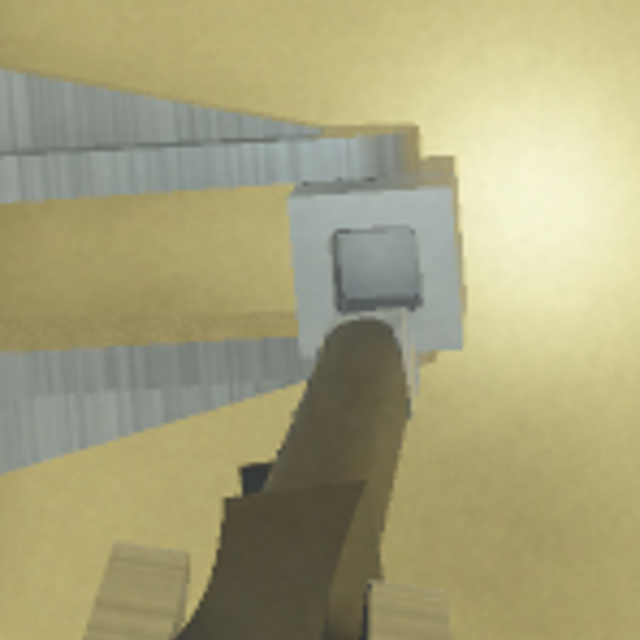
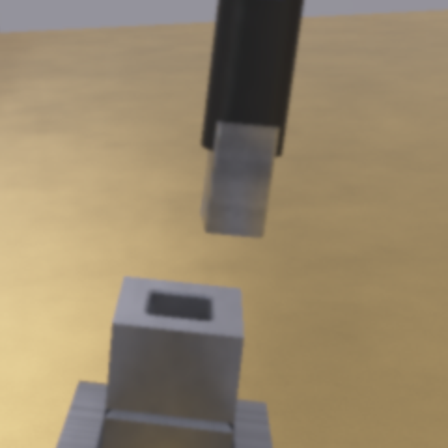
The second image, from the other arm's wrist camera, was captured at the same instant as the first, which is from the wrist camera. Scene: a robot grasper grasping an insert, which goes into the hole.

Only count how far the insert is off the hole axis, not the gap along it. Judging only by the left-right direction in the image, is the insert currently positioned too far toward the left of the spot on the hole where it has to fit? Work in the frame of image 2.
No
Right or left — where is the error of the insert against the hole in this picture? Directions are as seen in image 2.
Right
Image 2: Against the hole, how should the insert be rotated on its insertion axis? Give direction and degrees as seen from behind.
Clockwise 5.0°
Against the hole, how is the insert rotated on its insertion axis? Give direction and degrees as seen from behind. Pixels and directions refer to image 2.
Anticlockwise 5.0°
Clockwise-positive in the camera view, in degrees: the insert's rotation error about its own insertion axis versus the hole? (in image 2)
-5.0°
